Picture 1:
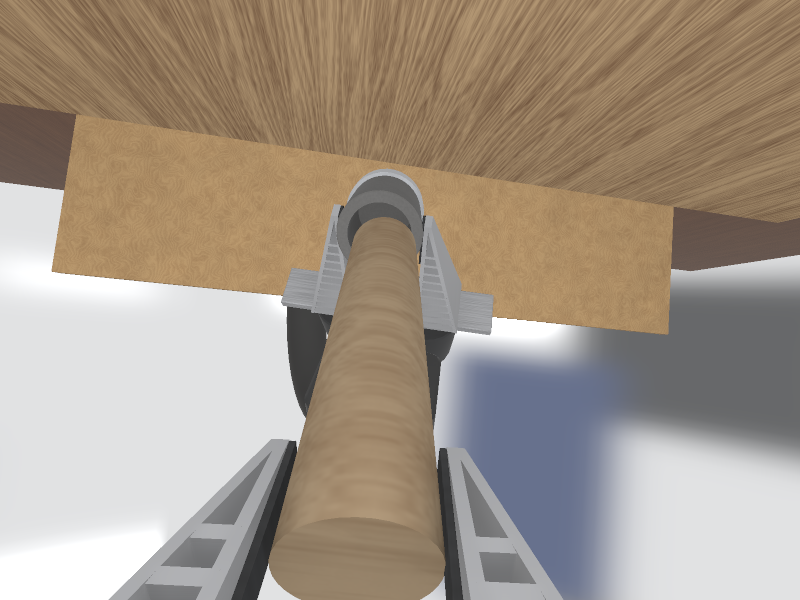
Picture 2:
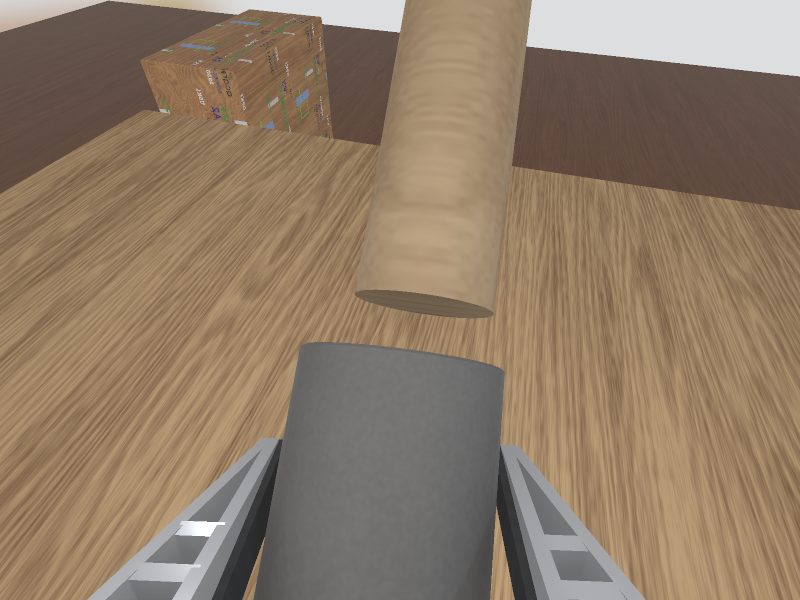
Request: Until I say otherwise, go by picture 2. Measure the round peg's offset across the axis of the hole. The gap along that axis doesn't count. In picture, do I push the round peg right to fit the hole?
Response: No
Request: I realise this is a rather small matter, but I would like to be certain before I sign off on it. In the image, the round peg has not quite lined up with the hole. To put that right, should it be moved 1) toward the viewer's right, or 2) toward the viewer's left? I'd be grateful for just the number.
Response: 2
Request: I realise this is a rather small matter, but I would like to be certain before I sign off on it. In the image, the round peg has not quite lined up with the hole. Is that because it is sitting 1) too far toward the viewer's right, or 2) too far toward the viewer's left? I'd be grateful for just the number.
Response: 1
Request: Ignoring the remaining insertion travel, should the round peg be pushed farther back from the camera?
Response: Yes.
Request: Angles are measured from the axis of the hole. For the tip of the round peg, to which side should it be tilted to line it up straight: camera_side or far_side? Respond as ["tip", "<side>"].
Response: ["tip", "camera_side"]
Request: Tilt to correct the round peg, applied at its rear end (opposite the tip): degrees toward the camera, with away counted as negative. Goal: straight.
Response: -4.9°
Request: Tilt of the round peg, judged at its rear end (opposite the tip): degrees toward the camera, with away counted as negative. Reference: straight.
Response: 4.9°
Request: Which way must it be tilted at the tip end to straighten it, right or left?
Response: right
